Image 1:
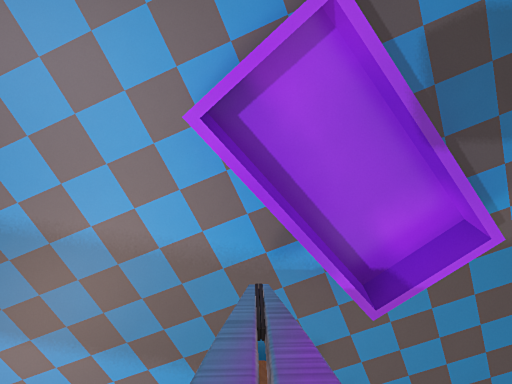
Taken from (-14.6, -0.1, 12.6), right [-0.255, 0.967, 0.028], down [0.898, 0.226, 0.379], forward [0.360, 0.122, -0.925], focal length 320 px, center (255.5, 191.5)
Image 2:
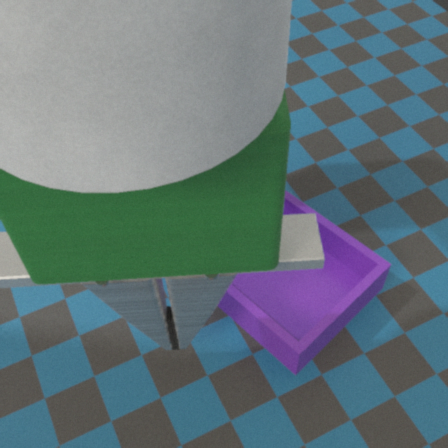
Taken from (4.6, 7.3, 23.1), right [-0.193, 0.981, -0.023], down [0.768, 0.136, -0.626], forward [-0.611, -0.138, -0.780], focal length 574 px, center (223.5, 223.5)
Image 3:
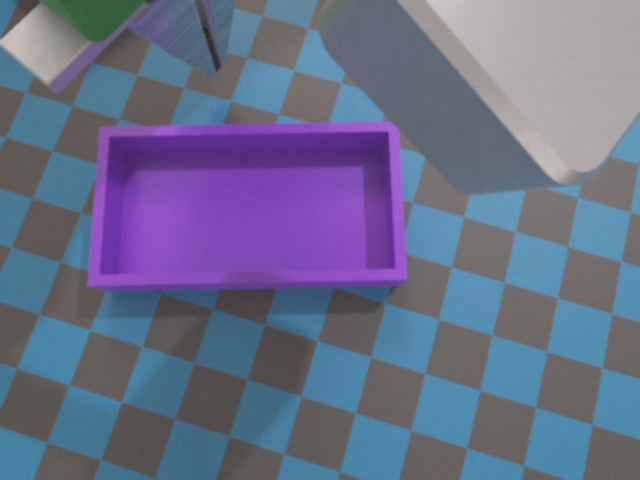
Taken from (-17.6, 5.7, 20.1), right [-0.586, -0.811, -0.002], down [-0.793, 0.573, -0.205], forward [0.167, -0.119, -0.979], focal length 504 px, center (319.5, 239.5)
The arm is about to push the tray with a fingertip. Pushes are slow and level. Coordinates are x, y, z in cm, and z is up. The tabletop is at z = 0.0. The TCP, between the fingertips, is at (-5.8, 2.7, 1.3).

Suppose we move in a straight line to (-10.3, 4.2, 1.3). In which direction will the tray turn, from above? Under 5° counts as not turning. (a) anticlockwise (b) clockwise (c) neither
c

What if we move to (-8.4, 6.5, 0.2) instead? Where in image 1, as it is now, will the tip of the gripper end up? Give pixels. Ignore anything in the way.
(353, 244)

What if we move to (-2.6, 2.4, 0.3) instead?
(236, 325)
